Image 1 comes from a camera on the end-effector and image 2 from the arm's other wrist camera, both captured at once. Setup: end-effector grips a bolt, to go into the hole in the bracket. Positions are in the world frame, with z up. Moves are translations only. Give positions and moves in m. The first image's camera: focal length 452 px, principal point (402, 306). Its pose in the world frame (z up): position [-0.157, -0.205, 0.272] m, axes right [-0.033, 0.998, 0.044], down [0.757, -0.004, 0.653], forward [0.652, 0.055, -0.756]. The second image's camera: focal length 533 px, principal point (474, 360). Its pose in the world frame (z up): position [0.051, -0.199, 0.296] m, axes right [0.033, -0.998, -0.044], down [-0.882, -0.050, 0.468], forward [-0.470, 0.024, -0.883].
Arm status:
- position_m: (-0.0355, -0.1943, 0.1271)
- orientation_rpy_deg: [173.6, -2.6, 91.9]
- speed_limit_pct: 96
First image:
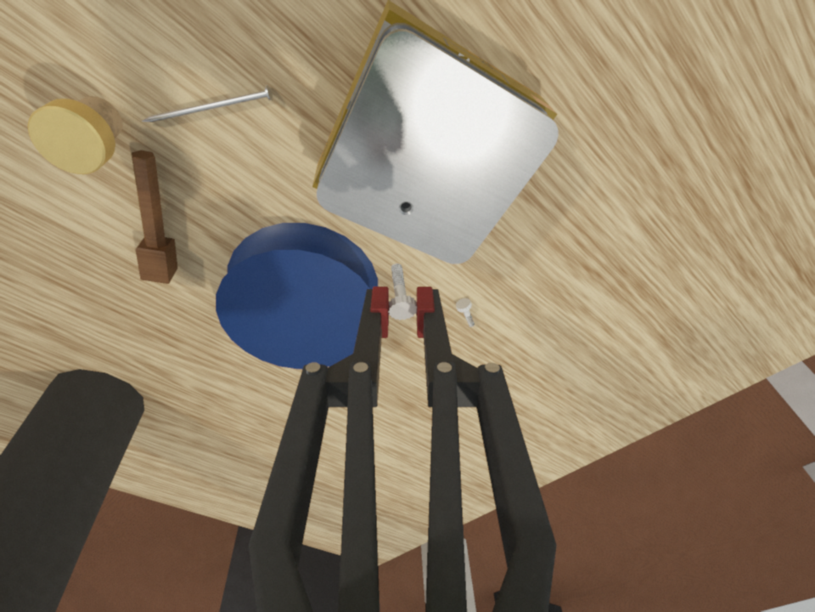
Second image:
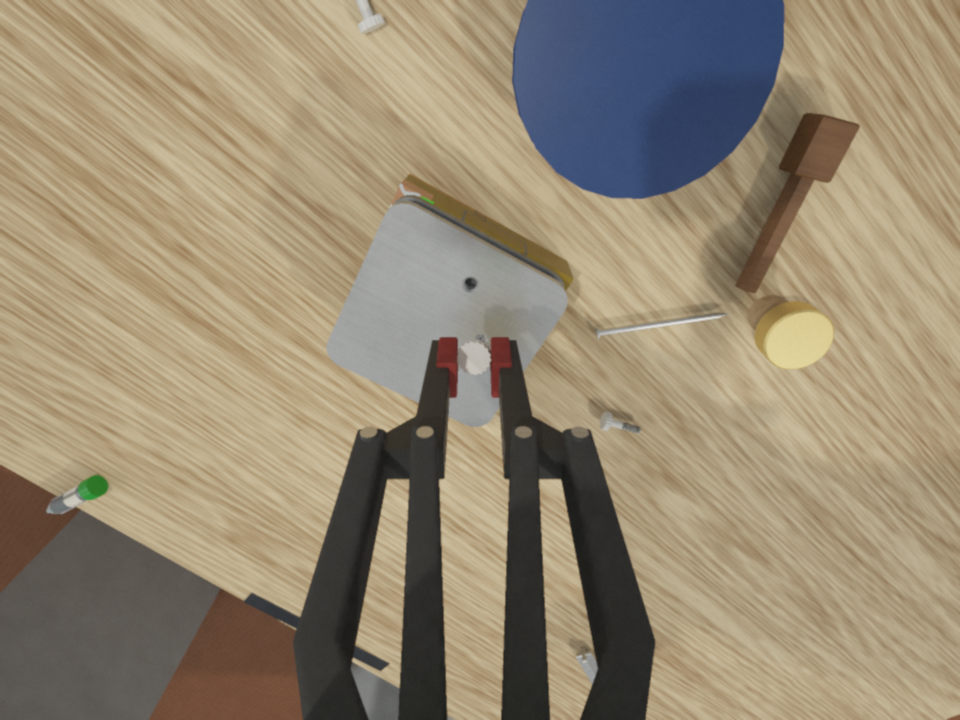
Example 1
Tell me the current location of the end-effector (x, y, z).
(-0.0355, -0.1943, 0.1271)

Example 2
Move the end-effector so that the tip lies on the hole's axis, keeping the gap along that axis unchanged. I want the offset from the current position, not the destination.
(0.0018, 0.0072, 0.0000)
